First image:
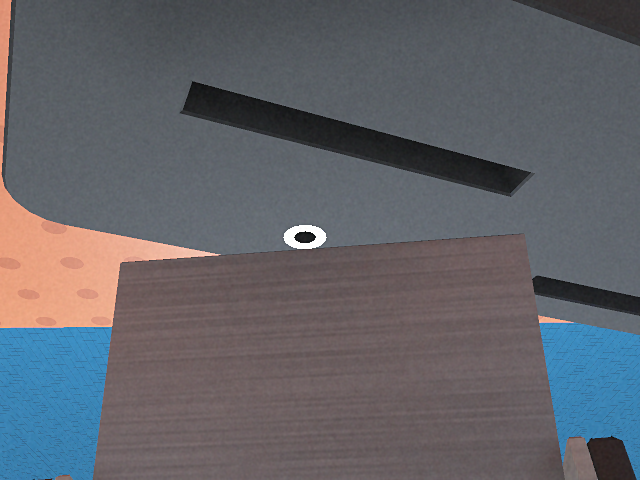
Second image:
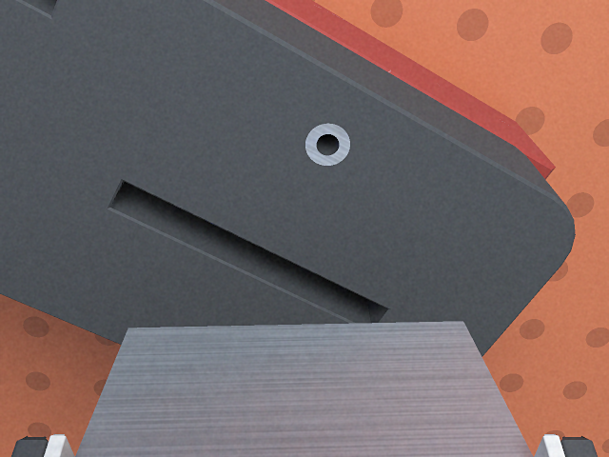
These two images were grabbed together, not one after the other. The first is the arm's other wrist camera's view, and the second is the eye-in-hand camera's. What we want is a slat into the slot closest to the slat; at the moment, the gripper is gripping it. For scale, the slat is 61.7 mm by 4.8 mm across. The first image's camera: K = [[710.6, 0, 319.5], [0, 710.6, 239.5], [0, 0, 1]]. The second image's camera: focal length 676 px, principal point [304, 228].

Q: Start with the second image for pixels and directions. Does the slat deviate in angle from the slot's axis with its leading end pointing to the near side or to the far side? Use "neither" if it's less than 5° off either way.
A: Far side
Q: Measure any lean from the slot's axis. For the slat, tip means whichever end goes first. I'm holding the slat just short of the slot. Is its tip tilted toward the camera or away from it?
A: Away from the camera.
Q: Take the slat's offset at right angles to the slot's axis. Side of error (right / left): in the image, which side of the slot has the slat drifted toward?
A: Right
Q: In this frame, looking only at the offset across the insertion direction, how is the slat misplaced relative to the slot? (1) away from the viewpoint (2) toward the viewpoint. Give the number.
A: 1
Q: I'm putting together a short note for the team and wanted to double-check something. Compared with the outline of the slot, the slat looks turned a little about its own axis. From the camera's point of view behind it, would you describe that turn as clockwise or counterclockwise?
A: Counterclockwise
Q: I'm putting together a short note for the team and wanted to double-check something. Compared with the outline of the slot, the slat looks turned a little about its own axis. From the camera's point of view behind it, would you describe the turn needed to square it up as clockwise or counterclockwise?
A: Clockwise
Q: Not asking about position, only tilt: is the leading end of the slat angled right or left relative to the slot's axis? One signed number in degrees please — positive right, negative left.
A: -1
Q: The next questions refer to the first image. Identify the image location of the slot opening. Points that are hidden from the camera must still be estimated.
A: [368, 145]
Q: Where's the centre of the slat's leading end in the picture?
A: [318, 254]
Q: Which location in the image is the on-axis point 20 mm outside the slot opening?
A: [375, 240]
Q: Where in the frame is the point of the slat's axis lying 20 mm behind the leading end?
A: [319, 381]
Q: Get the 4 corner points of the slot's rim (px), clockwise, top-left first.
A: [192, 83], [531, 174], [510, 195], [182, 111]
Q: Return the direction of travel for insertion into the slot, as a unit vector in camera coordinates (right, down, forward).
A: [-0.02, -0.83, 0.56]
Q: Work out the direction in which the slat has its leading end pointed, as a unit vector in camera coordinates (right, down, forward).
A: [-0.01, -0.89, 0.46]
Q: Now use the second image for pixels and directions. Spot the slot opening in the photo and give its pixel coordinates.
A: [255, 261]
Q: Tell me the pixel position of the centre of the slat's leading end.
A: [297, 335]
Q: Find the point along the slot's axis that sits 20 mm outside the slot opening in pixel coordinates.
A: [249, 315]
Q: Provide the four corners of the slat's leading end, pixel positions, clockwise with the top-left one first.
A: [128, 327], [463, 320], [461, 342], [131, 349]
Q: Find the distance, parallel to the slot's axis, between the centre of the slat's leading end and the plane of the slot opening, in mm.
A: 23.1 mm
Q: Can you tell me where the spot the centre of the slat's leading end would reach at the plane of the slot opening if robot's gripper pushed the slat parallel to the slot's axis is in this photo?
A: [296, 270]
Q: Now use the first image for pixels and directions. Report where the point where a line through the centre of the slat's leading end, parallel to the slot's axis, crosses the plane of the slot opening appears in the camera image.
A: [315, 141]
